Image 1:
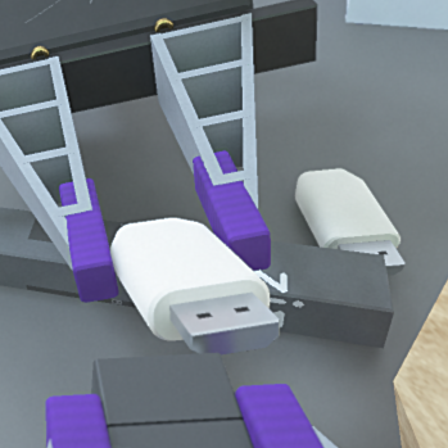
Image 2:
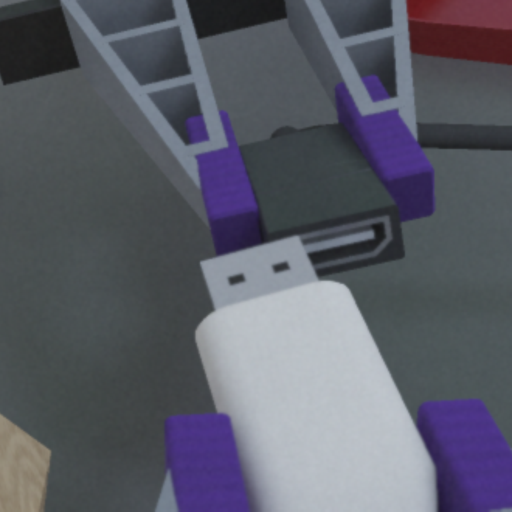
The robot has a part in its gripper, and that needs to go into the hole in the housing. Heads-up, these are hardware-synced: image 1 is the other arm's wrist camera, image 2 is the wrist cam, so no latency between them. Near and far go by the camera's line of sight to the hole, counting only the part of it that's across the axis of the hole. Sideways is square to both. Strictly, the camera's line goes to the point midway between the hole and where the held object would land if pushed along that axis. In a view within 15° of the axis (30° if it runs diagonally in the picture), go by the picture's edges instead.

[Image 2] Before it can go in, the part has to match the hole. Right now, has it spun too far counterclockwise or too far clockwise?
clockwise
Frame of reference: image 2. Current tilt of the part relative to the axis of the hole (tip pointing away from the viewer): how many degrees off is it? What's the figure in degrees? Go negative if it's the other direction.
-21
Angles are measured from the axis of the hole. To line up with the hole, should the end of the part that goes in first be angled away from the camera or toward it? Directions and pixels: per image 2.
away
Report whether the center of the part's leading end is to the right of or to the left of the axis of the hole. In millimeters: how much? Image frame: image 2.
12 mm left
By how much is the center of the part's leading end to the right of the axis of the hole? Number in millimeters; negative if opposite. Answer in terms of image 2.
-12
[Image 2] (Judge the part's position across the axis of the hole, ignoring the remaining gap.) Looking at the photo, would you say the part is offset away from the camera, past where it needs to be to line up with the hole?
No
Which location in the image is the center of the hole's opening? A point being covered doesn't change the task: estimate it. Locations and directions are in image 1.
[154, 375]
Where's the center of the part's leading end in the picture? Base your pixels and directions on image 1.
[235, 340]
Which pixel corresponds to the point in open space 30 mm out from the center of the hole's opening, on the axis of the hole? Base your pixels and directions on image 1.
[117, 232]
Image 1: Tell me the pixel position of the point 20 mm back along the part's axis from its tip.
[185, 278]
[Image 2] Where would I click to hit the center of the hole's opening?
[336, 245]
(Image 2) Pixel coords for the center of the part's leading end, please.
[249, 256]
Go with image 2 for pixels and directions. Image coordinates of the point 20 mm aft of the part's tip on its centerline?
[302, 392]
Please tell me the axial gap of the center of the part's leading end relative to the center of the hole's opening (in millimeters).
3
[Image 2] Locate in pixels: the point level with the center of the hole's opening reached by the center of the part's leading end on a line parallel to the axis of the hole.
[245, 245]
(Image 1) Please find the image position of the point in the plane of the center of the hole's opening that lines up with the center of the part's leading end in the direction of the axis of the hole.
[241, 356]
